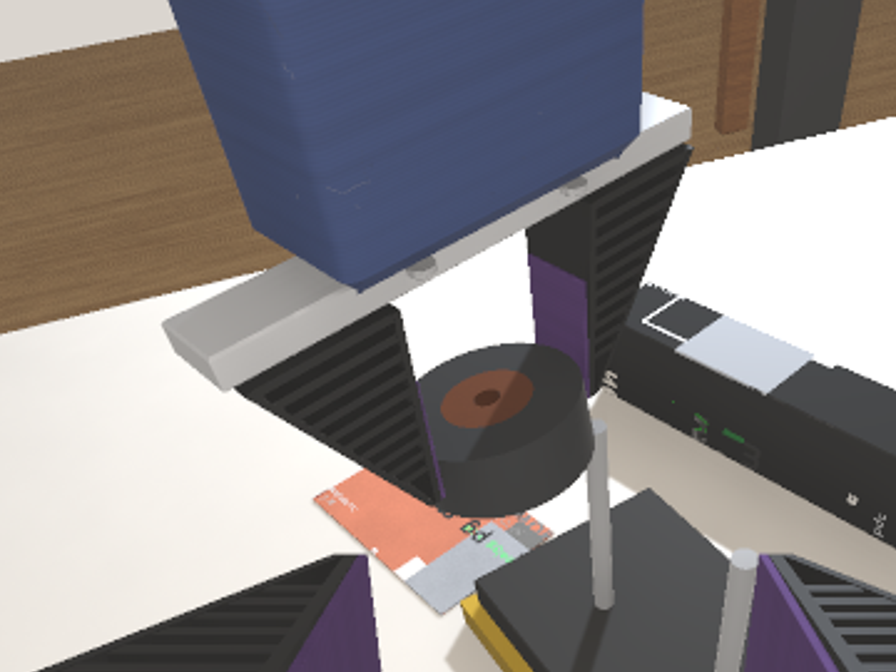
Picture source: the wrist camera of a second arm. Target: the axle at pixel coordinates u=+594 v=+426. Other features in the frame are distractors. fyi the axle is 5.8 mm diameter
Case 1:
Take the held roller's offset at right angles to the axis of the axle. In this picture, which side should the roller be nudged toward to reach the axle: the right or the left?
It should be nudged toward the right.

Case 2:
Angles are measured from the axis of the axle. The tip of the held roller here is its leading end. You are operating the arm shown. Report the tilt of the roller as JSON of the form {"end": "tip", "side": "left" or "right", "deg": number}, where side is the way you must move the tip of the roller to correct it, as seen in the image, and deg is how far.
{"end": "tip", "side": "left", "deg": 6.8}

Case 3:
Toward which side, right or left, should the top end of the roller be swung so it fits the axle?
right

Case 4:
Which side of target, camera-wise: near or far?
Near.

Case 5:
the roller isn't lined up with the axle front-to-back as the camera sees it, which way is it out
forward, toward the camera

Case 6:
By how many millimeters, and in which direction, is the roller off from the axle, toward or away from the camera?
11.8 mm toward the camera

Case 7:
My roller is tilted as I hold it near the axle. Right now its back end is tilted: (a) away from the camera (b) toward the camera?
a

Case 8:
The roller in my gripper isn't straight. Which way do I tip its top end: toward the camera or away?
Toward the camera.
